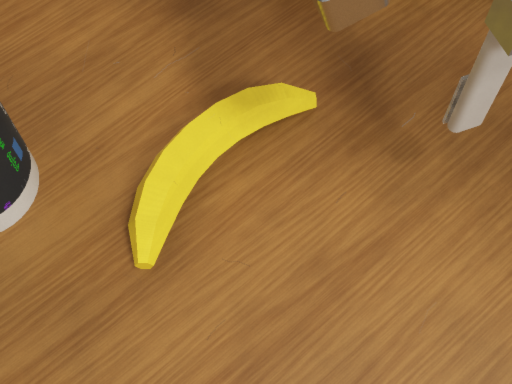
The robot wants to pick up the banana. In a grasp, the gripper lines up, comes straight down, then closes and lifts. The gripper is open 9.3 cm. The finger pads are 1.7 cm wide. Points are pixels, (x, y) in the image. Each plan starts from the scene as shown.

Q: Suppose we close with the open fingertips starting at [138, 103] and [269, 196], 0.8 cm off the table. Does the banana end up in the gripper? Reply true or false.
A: true

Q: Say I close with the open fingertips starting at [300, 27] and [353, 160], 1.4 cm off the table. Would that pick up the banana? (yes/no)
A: no

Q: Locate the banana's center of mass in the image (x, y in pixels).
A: [207, 150]

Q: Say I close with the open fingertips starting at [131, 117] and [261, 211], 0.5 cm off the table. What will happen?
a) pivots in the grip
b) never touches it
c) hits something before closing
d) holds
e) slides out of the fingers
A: d

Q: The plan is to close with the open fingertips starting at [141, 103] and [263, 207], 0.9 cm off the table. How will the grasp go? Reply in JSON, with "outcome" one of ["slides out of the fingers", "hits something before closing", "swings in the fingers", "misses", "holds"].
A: {"outcome": "holds"}

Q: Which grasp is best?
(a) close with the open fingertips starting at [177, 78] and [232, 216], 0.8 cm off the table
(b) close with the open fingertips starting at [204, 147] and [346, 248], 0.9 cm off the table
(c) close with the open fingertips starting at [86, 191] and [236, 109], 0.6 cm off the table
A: (a)

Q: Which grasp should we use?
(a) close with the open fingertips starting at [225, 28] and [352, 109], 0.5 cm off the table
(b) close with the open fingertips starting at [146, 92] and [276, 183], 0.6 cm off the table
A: (b)
